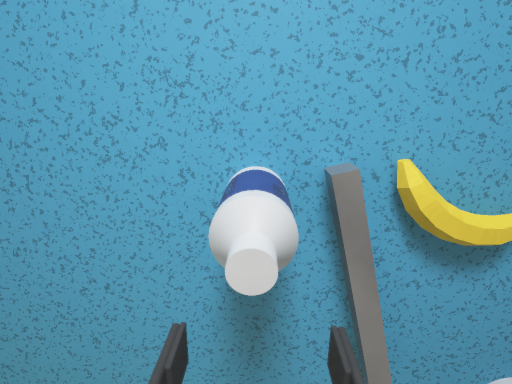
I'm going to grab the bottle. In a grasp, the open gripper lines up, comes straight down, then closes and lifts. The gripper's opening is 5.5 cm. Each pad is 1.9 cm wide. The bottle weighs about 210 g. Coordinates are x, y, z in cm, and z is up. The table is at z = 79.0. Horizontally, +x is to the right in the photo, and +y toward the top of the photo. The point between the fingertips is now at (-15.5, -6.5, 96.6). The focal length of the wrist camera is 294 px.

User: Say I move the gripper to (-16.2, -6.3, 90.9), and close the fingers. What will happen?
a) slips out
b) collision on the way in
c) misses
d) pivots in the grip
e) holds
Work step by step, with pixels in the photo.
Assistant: Open fingertips: (199, 263) and (295, 264)
Their height above the table: 11.9 cm
Way in: clear.
The fingers overlap it by 1.5 cm from their tips.
Width at the pads: 2.7 cm
Once gripped, the pads press on it head-on.
Weight: about 210 g
Center of mass: (254, 217), 0.4 cm horizontally from the middle of where it's gripped
The pads can hold that.
Answer: e

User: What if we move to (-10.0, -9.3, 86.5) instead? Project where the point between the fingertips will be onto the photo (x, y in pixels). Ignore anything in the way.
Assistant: (333, 269)
